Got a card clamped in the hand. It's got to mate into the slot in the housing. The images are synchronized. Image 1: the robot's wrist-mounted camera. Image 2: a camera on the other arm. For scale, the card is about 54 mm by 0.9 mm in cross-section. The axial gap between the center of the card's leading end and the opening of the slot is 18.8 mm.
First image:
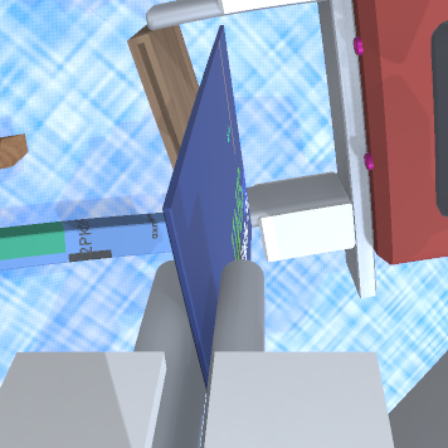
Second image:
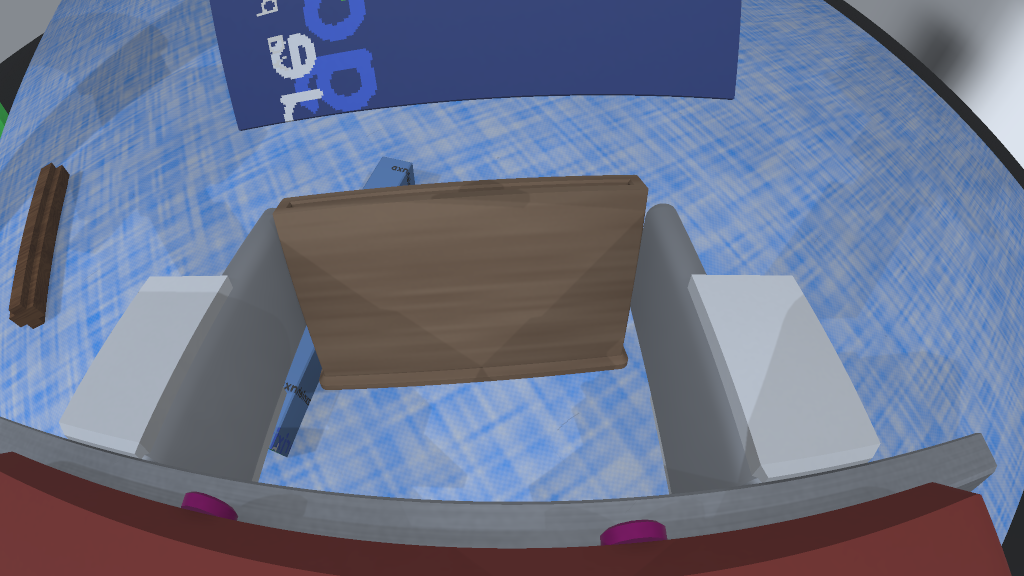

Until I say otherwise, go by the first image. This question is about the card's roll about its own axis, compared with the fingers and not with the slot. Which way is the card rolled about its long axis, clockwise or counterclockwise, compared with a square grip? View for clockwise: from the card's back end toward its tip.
Counterclockwise
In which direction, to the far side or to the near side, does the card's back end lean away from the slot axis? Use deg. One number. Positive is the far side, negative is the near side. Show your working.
If it were straight, the card would be seen about 19° from end-on
It's seen about 22° from end-on
Its back end leans 22 - 19 = 3° to the far side, so its tip points to the near side
Answer: 3
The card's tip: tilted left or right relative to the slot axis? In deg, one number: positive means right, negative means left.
-1
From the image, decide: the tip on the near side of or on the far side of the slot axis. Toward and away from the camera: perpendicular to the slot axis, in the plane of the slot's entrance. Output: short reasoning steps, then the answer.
The first image: tip at (236, 132), slot at (172, 135)
The second image: tip at (469, 99), slot at (458, 189)
Let g be the gap along the axis, d the offset away from the first image's camera, and s the offset to the right in the first image
s ≈ 15.7 mm
In the first image it looks -6.8 mm out along the axis: 0.36 g + 0.92 d - 0.12 s = -6.8
In the second image it looks 9.0 mm out along the axis: 0.91 g + 0.23 d - 0.34 s = 9.0
Solving: g = 19.0 mm, d = -12.8 mm
Answer: Near side
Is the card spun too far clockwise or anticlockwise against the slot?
clockwise
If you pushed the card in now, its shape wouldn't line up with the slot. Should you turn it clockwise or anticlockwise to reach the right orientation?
Turn it anticlockwise.
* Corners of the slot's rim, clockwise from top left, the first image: (138, 48), (143, 46), (203, 216), (198, 217)
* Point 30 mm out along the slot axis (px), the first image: (153, 178)
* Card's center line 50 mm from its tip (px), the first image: (225, 242)
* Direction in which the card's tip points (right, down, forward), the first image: [-0.01, -0.69, 0.72]
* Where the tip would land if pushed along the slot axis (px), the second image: (477, 257)
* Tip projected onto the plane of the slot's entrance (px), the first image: (240, 110)
